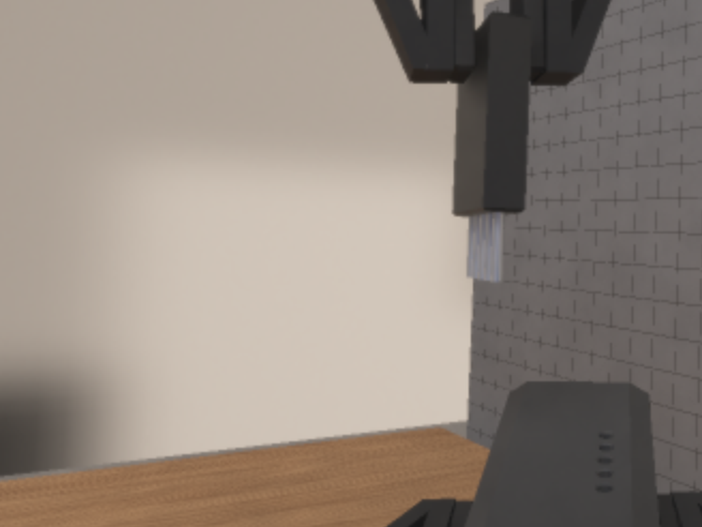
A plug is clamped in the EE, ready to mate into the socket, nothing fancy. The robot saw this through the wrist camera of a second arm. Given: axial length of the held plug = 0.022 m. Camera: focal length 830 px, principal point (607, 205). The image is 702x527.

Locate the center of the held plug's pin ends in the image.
(483, 279)

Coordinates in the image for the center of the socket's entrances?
(605, 459)

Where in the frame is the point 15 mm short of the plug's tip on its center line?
(489, 111)

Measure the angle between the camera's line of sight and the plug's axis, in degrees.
88.1

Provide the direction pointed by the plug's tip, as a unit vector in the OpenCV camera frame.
[-0.03, 1.00, -0.06]

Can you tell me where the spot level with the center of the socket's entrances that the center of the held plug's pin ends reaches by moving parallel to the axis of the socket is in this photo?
(487, 460)

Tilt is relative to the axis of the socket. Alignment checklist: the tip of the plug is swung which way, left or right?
left

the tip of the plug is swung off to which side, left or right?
left

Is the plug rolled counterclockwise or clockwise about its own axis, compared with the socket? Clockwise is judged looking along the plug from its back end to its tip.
counterclockwise

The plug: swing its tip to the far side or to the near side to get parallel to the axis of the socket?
far side

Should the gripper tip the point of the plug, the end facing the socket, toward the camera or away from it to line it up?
Away from it

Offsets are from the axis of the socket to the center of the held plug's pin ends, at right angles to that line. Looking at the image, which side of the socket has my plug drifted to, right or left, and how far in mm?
Left, 11 mm

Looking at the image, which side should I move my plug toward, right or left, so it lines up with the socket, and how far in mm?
Right, 11 mm
